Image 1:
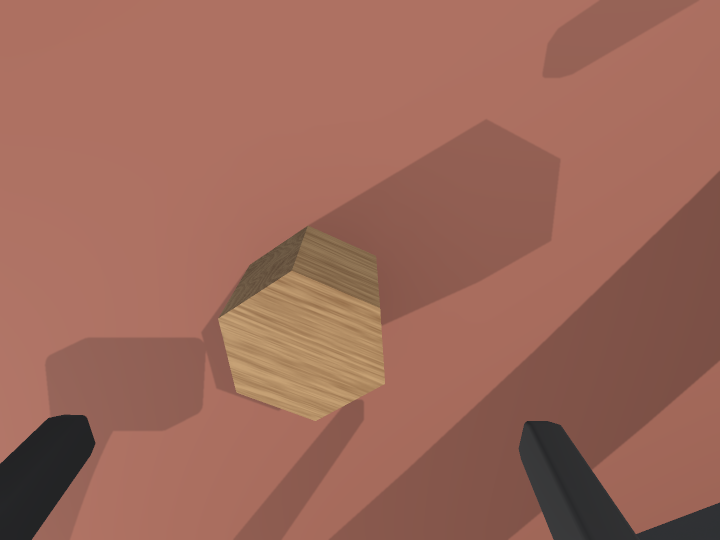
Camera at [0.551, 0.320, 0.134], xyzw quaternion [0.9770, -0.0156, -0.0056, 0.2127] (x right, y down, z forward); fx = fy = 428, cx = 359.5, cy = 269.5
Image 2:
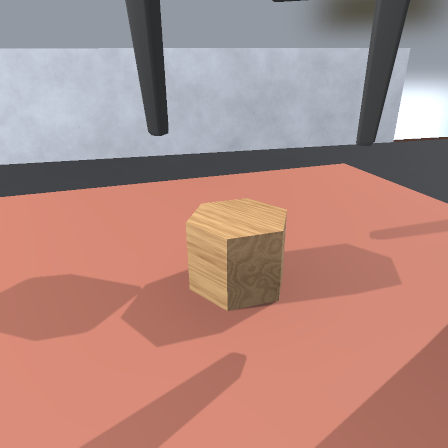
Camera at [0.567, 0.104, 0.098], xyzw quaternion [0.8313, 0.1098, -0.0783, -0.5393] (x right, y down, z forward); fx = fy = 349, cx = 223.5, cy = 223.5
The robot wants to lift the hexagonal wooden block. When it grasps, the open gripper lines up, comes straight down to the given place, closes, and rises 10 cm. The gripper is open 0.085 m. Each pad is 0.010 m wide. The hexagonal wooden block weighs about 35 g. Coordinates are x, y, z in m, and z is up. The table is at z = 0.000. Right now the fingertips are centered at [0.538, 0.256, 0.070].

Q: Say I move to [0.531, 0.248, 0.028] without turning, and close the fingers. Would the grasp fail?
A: No.

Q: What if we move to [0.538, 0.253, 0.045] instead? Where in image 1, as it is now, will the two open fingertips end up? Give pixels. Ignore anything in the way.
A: [152, 365] and [486, 369]

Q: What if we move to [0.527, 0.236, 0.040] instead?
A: [136, 403] and [437, 407]

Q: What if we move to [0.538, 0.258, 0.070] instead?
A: [90, 422] and [521, 428]

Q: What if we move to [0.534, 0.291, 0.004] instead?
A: [169, 178] and [449, 181]
